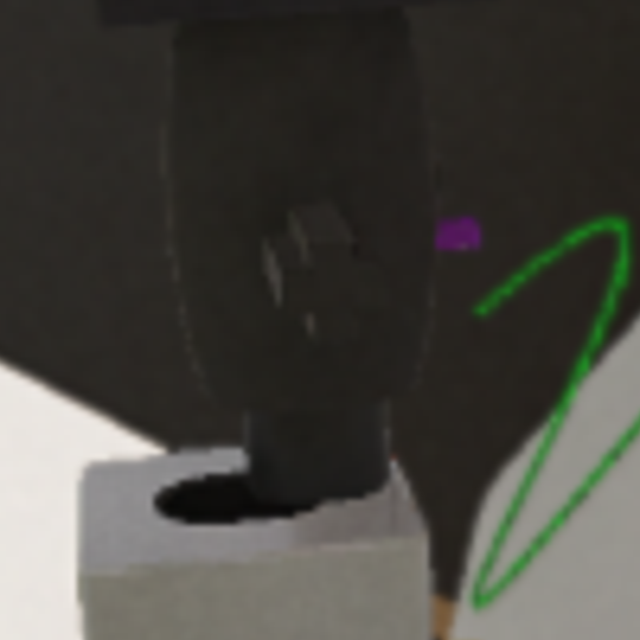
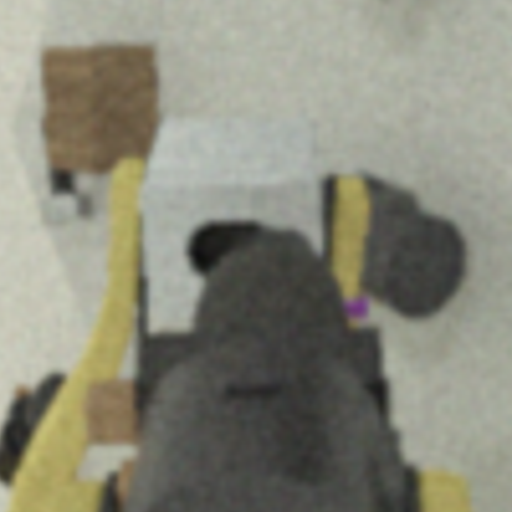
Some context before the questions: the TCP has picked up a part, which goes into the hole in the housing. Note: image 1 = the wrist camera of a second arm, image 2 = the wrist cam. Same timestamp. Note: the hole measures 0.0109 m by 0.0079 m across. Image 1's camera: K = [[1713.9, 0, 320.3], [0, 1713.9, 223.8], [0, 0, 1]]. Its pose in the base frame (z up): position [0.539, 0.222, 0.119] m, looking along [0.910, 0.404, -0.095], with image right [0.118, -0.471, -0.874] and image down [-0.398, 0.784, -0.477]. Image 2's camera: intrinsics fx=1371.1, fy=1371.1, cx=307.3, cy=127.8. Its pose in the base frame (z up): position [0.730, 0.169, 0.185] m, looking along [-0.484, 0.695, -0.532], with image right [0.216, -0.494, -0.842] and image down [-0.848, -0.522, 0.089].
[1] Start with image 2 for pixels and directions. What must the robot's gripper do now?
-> Shift the part 5.0 mm to the left and 0.8 mm away from the viewer. Then guide it straight in.
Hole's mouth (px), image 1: (243,495)
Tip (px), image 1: (319,485)
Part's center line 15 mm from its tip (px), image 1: (306,266)
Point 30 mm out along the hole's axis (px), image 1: (212,41)
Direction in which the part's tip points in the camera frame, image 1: [0.06, 0.97, 0.23]
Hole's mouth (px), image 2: (233,252)
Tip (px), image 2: (274,250)
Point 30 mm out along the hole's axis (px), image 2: (217,375)
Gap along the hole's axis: 0.2 mm
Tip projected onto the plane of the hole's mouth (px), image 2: (274,249)
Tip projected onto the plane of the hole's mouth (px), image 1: (319,487)
